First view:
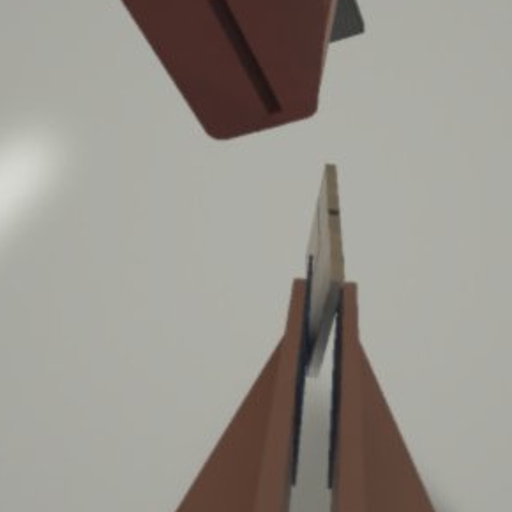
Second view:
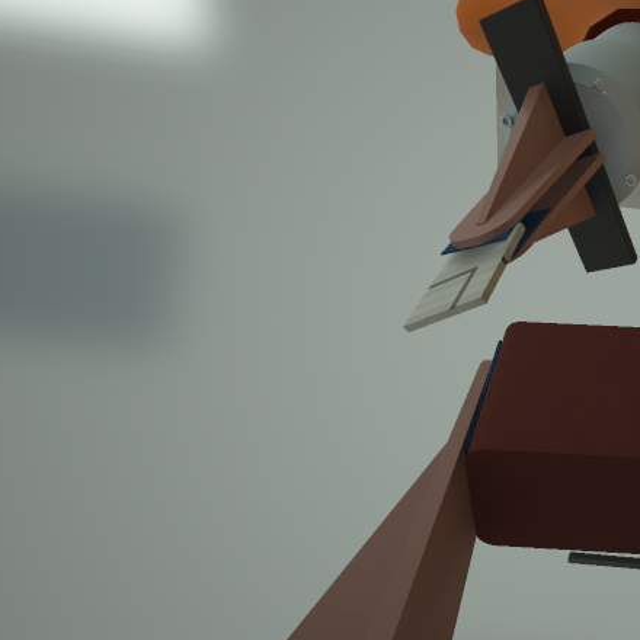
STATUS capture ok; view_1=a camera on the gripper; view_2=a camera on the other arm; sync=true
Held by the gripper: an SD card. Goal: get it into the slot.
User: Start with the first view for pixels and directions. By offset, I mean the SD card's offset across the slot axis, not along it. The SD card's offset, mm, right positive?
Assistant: 17 mm
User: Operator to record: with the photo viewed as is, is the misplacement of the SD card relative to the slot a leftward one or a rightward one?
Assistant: Rightward
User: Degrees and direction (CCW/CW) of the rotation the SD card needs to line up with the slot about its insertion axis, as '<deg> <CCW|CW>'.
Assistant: 30.3 CCW
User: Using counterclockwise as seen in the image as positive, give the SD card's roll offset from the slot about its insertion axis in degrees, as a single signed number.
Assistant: -30.3
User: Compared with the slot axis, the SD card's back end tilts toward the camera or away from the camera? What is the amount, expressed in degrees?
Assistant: 10.0° toward
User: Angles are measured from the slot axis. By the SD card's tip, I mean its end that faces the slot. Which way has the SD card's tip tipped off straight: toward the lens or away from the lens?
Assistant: Away from the lens, by 10.0°.
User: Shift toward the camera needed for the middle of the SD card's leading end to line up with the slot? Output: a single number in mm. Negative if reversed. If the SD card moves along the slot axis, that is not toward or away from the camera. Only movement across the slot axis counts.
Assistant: 28
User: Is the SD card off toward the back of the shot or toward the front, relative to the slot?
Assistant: Toward the back
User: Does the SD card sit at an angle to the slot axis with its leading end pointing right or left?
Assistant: left
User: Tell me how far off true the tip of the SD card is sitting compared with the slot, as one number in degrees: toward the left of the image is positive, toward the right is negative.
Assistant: 2.9°
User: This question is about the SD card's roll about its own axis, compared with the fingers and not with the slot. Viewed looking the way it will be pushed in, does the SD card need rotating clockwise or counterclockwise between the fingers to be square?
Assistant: counterclockwise
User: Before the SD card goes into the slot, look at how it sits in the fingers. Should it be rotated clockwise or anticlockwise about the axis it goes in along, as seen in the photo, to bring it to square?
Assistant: It should be rotated anticlockwise.
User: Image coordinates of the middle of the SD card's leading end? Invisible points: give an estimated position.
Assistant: (319, 212)
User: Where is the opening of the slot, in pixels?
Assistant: (247, 59)
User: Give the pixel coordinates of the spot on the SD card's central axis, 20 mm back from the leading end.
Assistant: (322, 281)
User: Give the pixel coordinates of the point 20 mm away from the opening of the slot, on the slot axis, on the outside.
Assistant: (230, 133)
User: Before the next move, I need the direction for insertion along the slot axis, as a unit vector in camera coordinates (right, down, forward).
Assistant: [0.07, -0.74, 0.66]
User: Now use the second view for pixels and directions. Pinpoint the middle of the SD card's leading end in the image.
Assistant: (442, 316)
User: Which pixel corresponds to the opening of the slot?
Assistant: (585, 352)
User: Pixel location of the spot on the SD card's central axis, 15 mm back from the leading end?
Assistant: (466, 277)
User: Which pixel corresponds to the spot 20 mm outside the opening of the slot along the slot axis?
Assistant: (589, 302)
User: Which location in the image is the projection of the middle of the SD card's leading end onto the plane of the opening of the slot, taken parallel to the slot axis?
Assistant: (431, 337)
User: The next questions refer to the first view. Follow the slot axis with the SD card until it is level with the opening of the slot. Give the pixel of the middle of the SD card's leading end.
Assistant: (321, 183)
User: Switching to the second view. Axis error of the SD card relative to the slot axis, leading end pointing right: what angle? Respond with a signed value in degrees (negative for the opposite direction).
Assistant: -5.0
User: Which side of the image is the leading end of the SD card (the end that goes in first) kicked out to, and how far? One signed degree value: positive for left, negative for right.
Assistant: 5.0°
